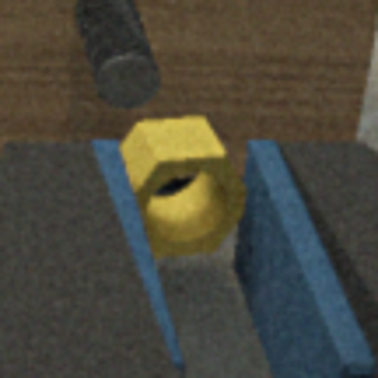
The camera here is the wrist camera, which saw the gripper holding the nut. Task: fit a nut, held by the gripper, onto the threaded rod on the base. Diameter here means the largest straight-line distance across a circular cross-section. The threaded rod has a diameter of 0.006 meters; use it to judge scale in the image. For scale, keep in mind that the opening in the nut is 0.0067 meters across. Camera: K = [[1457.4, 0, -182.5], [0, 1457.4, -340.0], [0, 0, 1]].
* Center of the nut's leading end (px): [164, 165]
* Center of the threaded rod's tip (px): [129, 84]
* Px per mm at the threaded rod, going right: 11.2
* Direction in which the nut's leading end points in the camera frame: [-0.13, -0.34, 0.93]
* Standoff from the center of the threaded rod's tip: 11.0 mm
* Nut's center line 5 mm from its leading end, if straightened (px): [178, 207]
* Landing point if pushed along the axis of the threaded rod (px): [137, 83]
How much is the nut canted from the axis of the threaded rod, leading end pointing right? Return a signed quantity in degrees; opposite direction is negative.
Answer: -7.3
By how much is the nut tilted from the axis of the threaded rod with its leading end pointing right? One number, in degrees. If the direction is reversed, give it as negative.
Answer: -7.3
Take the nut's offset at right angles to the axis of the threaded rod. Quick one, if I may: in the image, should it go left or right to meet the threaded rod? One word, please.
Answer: left
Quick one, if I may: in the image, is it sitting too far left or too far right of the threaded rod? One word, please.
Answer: right
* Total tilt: 7.7°
